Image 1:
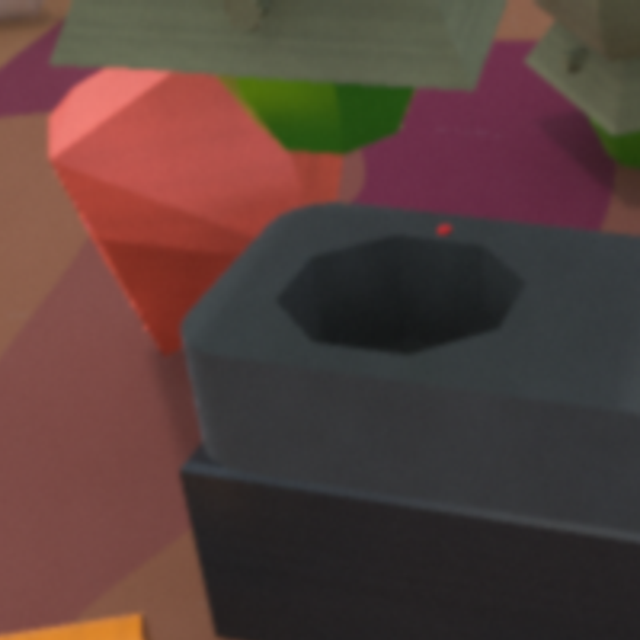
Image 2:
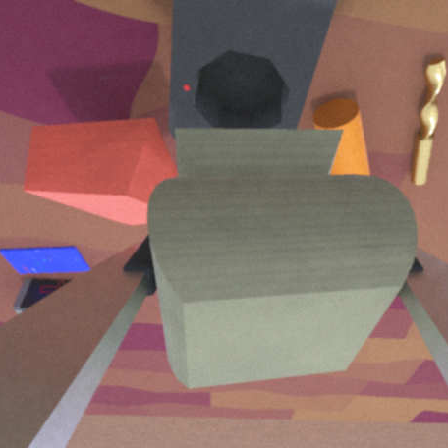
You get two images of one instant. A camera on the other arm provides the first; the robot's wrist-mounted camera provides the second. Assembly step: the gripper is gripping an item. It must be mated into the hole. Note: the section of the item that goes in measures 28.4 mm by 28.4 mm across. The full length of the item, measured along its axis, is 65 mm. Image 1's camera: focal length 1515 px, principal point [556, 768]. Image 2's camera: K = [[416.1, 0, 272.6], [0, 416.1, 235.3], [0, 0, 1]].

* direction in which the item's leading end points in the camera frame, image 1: [0.04, 0.58, 0.81]
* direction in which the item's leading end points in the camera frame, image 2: [-0.16, -0.77, 0.62]
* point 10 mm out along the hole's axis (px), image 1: [395, 222]
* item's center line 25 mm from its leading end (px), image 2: [257, 215]
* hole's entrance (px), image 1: [401, 291]
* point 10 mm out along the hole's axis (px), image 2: [239, 114]
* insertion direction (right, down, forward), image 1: [0.01, 0.71, 0.71]
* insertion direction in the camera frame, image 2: [0.00, -0.77, 0.64]
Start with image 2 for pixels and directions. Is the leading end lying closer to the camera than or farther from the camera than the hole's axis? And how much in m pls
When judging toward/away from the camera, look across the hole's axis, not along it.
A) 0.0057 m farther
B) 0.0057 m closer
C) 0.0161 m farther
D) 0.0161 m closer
A
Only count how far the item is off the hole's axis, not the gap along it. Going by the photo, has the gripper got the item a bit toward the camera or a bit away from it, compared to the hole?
A bit away from the camera, 5.7 mm.
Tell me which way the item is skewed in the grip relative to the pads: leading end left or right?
left
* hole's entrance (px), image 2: [241, 98]
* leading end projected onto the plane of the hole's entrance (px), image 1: [355, 300]
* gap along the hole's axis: 0.0259 m
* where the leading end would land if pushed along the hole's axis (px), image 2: [249, 112]
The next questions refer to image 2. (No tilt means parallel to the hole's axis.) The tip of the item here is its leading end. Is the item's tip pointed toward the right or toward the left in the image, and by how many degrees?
Toward the left, 9°
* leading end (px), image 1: [334, 111]
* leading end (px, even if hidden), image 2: [246, 158]
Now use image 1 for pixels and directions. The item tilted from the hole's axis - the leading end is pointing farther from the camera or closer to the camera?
farther
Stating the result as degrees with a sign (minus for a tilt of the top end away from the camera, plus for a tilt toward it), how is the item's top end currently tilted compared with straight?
+9°
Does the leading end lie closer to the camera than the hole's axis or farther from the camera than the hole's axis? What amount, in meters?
0.0016 m closer
